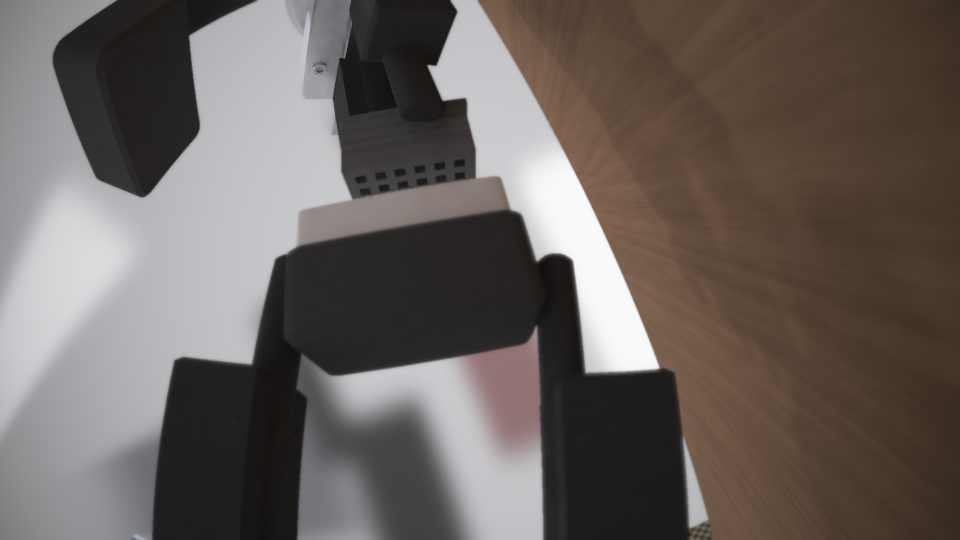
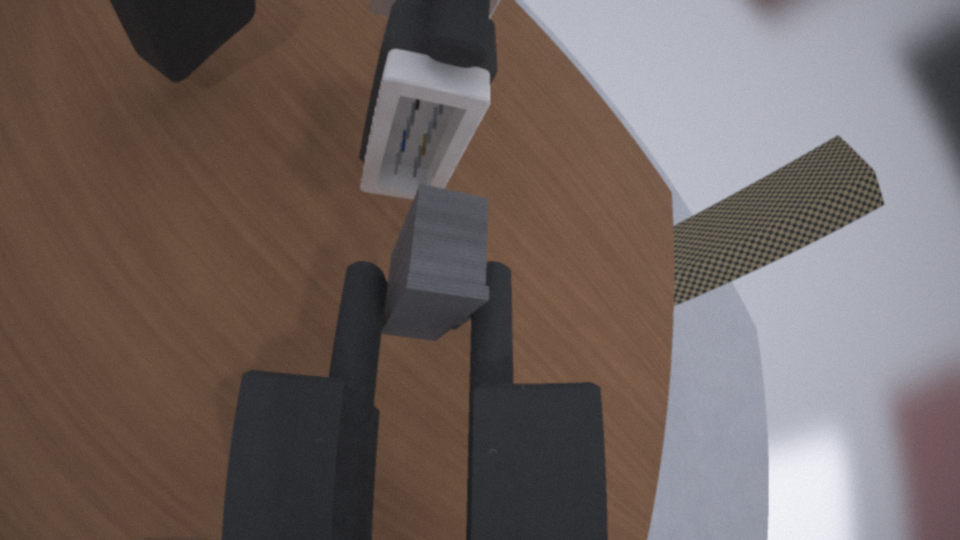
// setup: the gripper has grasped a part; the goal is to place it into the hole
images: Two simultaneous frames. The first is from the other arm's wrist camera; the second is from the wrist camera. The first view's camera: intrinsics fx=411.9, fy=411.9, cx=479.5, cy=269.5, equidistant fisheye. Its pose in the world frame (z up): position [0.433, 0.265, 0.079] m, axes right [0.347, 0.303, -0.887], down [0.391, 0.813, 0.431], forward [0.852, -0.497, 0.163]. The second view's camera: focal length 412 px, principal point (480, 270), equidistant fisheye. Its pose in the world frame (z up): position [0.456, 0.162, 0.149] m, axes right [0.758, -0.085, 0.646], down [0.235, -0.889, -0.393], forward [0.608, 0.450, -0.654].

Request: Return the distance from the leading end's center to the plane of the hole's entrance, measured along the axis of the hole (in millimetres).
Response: 15.0
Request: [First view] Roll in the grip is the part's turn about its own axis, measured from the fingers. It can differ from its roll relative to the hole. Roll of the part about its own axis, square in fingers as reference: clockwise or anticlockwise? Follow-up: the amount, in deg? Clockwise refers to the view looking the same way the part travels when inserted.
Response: 21 degrees clockwise
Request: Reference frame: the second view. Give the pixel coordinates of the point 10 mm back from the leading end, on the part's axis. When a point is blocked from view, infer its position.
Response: (427, 281)
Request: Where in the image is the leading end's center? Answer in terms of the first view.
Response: (411, 177)
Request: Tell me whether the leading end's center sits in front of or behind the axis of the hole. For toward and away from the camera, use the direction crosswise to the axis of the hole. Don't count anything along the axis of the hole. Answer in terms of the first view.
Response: behind
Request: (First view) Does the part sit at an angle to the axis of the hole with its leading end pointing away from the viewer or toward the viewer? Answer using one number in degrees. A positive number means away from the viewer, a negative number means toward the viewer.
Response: 3
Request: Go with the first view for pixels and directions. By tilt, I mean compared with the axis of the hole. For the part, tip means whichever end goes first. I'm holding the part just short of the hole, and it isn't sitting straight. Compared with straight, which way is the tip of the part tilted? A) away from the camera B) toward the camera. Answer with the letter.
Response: A
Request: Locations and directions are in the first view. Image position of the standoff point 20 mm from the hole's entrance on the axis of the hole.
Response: (396, 147)
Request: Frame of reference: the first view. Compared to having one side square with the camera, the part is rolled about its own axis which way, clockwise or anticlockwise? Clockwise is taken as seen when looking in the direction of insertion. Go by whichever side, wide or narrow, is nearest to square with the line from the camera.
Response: clockwise
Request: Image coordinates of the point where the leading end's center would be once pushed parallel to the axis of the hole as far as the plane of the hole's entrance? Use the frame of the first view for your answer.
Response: (418, 234)
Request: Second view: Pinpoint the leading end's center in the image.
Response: (432, 229)
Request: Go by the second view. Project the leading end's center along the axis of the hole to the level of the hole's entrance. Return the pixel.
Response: (436, 162)
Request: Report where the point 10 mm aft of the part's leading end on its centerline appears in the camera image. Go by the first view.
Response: (407, 144)
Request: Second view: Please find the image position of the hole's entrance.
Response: (414, 152)
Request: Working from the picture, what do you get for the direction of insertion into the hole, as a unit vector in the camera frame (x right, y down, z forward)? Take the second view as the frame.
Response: [-0.01, -0.93, 0.37]
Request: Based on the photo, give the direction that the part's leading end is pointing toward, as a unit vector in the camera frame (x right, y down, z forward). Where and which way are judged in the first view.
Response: [0.19, 0.88, -0.43]
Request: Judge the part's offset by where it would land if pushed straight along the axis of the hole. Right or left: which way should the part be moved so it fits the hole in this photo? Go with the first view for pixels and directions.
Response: left
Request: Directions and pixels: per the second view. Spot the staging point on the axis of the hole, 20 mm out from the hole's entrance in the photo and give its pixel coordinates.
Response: (406, 246)
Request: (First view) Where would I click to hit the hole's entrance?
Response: (404, 221)
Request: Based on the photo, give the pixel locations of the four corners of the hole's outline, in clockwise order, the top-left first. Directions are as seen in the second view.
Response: (399, 95), (466, 109), (426, 194), (375, 186)
